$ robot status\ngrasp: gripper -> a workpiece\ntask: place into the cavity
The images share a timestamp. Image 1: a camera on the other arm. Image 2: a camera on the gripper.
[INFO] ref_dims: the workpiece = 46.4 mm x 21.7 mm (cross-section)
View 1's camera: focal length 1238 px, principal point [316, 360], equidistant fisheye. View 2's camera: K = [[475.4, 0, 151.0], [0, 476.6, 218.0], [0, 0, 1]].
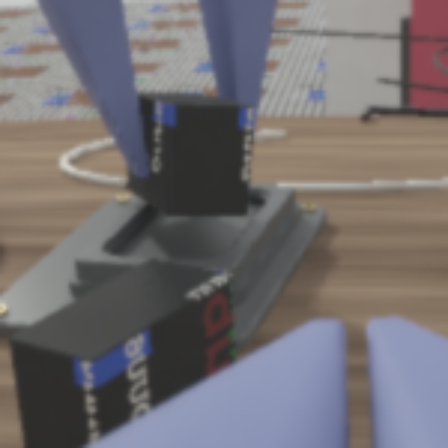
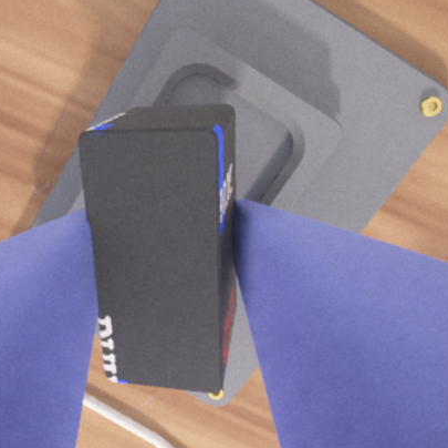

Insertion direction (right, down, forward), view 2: [0.11, -0.21, 0.97]

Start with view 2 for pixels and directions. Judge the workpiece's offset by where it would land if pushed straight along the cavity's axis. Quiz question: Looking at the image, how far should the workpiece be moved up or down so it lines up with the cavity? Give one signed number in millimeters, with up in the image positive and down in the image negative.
+1 mm

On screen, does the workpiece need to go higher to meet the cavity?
Yes
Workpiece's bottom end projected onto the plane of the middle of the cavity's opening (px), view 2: [186, 210]
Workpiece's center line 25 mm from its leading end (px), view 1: [188, 108]
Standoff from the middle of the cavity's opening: 5 mm
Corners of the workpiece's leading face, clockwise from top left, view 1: [126, 189], [197, 190], [247, 216], [168, 216]

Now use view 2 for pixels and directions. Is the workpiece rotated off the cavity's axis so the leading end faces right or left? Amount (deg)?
Right, 8.3°

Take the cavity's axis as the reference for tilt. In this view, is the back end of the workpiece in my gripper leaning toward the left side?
Yes
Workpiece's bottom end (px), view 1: [183, 202]
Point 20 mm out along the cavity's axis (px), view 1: [187, 146]
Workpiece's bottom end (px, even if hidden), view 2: [185, 215]
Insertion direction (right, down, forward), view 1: [0.02, 0.90, 0.44]
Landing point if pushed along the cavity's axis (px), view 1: [184, 218]

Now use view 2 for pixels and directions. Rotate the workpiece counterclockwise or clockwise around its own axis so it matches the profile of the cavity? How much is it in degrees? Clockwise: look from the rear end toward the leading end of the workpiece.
Clockwise, 34.1°
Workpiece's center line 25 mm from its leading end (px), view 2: [157, 265]
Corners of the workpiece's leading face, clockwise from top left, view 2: [130, 109], [233, 105], [234, 311], [146, 304]
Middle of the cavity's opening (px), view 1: [191, 219]

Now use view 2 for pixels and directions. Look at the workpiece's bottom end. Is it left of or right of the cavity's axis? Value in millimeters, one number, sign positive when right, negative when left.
2

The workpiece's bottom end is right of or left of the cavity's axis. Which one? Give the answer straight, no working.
Right

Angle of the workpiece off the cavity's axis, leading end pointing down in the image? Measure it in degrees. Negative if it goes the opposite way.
-8.1

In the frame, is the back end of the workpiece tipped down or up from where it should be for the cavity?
down
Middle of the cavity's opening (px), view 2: [179, 206]

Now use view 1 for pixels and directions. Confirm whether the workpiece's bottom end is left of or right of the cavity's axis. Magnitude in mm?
Left, 2 mm

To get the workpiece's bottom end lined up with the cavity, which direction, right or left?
Right
